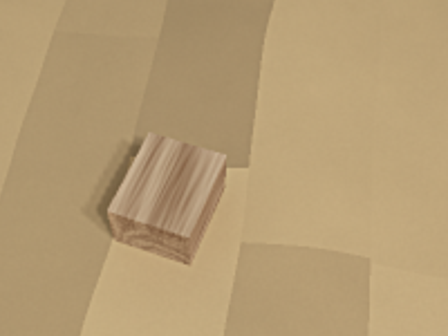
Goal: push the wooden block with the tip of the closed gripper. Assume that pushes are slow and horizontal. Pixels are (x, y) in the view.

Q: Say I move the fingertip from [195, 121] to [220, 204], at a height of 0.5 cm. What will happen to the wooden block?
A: It slides, and turns clockwise by about 35° (seen from above).

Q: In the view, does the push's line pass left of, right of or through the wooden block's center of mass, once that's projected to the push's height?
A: Right of it

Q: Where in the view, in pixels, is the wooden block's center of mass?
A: [169, 198]
